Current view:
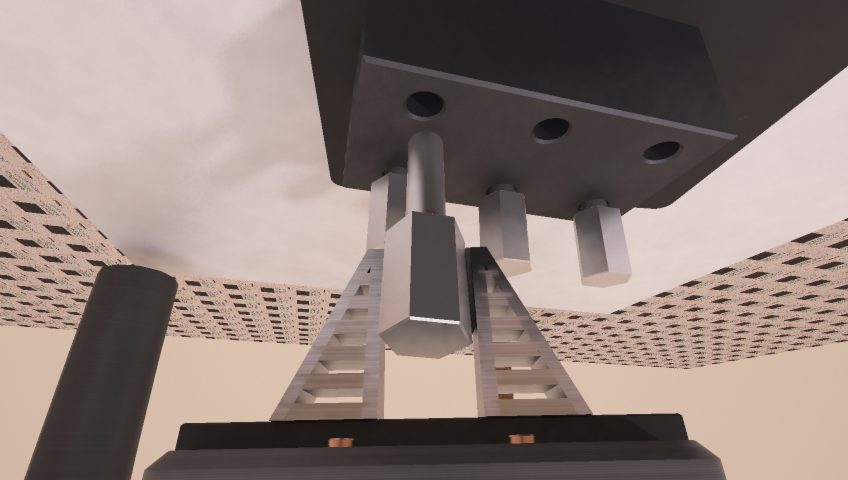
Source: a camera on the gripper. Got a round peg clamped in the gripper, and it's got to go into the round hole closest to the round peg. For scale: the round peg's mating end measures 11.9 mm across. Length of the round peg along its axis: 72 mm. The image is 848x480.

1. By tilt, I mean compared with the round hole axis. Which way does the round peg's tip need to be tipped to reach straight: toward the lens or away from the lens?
Toward the lens, by 14°.

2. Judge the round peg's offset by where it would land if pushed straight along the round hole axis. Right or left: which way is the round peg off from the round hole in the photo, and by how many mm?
Right, 0.7 mm

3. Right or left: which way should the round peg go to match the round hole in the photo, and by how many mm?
Left, 0.7 mm

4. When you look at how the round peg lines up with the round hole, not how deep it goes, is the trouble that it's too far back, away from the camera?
Yes

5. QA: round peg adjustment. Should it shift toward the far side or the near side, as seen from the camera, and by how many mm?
Near side, 6.8 mm
